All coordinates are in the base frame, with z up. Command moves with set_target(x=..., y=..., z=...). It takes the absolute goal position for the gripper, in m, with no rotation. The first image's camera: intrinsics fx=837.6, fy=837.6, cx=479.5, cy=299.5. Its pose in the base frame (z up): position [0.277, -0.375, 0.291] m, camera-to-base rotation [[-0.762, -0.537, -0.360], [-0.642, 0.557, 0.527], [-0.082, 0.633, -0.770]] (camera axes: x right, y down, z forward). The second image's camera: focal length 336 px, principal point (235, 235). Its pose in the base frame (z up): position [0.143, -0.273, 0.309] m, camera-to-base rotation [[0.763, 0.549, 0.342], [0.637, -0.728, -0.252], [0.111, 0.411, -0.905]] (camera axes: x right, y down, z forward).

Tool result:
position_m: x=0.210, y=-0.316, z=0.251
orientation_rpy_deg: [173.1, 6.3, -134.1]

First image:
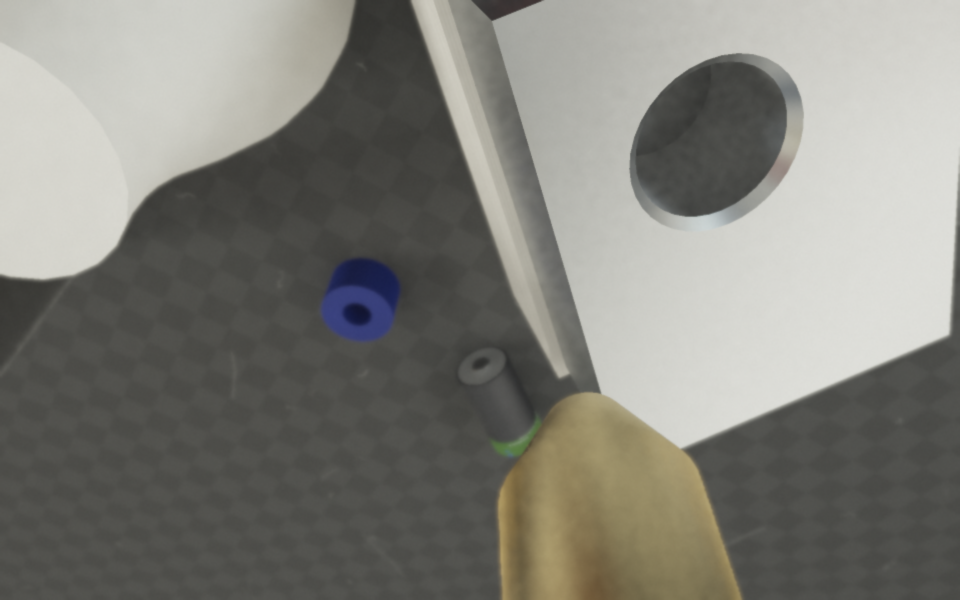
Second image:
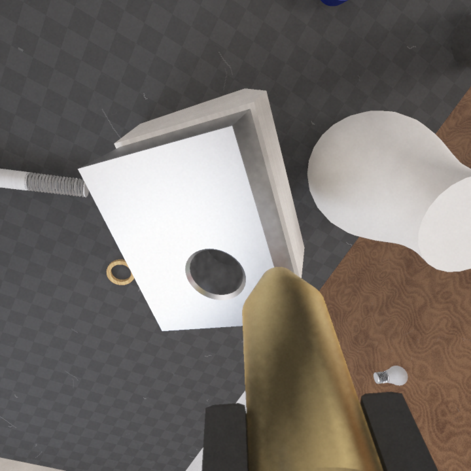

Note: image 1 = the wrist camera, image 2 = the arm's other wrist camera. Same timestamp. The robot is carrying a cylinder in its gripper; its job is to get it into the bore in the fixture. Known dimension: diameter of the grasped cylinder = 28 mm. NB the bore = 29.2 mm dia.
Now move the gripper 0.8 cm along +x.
set_target(x=0.218, y=-0.316, z=0.251)
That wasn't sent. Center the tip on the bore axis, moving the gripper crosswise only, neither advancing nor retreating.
set_target(x=0.202, y=-0.358, z=0.237)
